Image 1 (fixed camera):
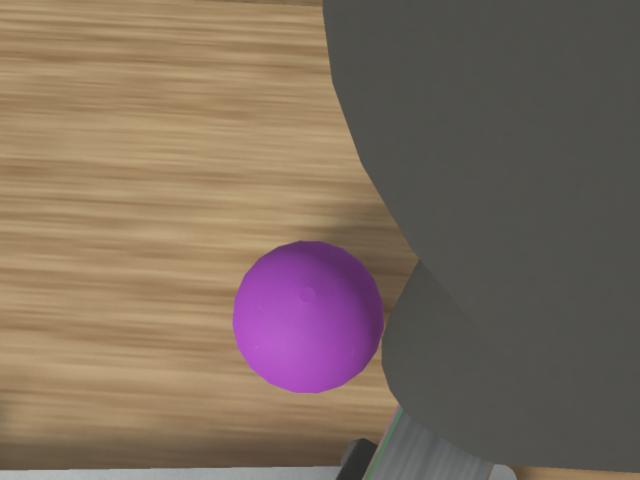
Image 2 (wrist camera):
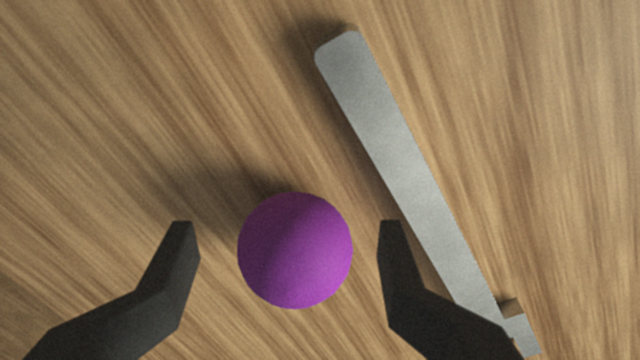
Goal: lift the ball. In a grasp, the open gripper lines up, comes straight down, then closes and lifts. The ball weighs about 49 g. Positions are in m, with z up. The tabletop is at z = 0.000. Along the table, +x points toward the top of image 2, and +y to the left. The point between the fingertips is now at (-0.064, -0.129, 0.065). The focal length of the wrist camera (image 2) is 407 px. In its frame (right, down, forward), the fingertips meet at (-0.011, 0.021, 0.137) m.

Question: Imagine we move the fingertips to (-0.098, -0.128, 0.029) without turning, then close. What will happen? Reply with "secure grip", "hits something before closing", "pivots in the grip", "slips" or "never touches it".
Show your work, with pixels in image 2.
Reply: Open fingertips: (227, 242) and (360, 242)
Their height above the table: 0.029 m
Way in: clear.
The fingers overlap it by 0.025 m from their tips.
Width at the pads: 0.053 m
Once gripped, the pads press on it about 10° from head-on.
Weight: about 49 g
Center of mass: (295, 248), 0.006 m horizontally from the middle of where it's gripped
The pads can hold that.
Answer: secure grip

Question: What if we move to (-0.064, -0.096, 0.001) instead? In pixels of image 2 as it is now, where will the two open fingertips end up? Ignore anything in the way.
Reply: (159, 147) and (290, 147)

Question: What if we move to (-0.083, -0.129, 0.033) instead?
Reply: (222, 223) and (364, 222)

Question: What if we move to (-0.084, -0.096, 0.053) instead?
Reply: (127, 259) and (285, 258)

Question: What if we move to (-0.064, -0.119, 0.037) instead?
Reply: (189, 192) and (344, 191)

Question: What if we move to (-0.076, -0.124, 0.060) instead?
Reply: (191, 258) and (358, 257)

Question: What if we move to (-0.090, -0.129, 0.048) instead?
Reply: (217, 261) and (367, 260)

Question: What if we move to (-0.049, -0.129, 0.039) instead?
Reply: (207, 163) and (372, 162)
